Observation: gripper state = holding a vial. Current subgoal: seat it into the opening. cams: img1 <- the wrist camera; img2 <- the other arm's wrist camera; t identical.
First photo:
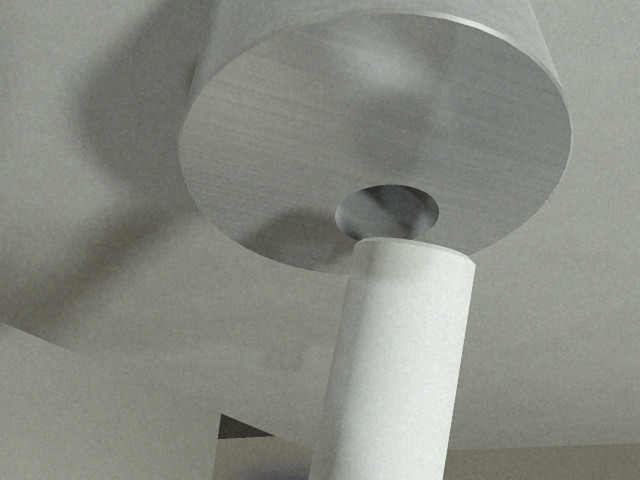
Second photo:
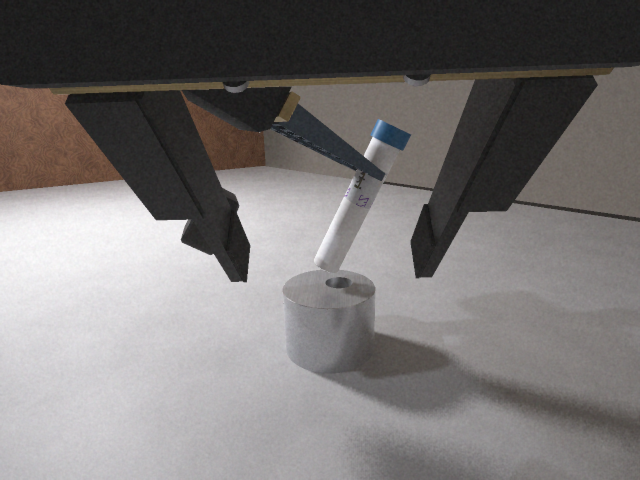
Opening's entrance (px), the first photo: (386, 217)
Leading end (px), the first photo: (414, 251)
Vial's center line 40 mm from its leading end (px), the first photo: (376, 467)
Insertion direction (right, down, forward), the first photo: [0.03, -0.84, 0.54]
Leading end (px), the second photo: (325, 266)
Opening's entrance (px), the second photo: (338, 282)
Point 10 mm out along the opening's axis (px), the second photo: (338, 271)
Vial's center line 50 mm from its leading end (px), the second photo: (350, 215)
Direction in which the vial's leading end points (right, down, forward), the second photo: [-0.40, 0.85, 0.34]
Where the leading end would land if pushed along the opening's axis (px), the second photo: (325, 282)
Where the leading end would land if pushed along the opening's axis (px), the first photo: (408, 188)

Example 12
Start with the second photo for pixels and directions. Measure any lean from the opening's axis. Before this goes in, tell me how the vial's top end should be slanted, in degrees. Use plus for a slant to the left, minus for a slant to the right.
+25.2°

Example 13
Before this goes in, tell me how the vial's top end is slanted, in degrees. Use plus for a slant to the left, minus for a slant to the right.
-25.2°

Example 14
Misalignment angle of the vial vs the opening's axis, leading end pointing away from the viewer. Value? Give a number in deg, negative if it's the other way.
3.6

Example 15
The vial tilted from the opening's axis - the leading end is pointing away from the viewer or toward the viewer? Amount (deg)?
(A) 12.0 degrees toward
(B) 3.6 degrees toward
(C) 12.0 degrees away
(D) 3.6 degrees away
D

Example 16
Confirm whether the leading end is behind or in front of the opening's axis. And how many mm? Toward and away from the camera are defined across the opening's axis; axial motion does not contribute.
0 mm
